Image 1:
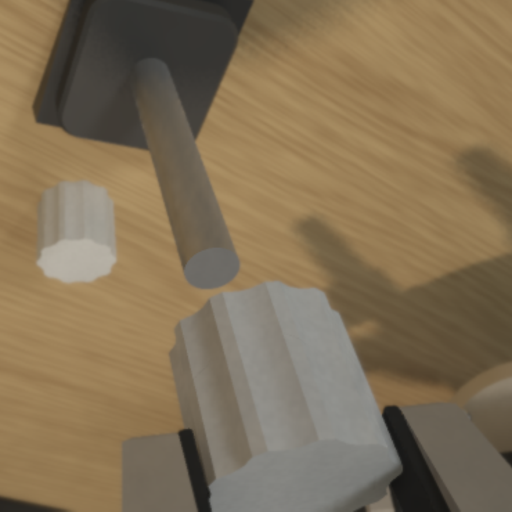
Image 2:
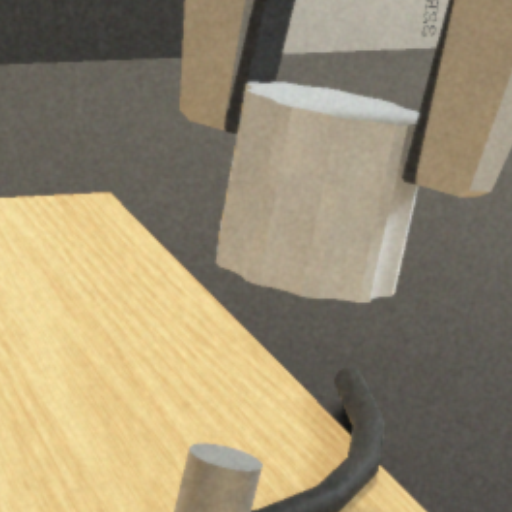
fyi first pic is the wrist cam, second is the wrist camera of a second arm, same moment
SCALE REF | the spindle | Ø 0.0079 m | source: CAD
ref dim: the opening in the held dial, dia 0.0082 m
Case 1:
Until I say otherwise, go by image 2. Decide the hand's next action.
Tilt the held dial's tail end 3° to the right and 6° further from the camera, pivoting on its leading end. Shift the held dial 3.3 mm to the left and 7.2 mm nearer to the camera. Then guide it straight on.
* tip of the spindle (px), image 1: (212, 269)
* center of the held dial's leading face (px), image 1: (253, 336)
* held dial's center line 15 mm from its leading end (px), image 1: (292, 462)
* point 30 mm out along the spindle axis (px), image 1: (274, 458)
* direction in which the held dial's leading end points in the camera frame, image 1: [-0.10, -0.68, 0.73]
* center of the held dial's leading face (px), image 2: (304, 272)
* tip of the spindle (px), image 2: (225, 456)
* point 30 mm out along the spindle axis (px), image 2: (295, 173)
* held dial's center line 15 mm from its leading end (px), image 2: (332, 131)
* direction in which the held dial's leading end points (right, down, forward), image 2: [-0.17, 0.93, 0.33]
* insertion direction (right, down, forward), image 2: [-0.23, 0.94, 0.24]
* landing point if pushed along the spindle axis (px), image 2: (260, 446)
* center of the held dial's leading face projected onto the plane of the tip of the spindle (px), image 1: (214, 225)
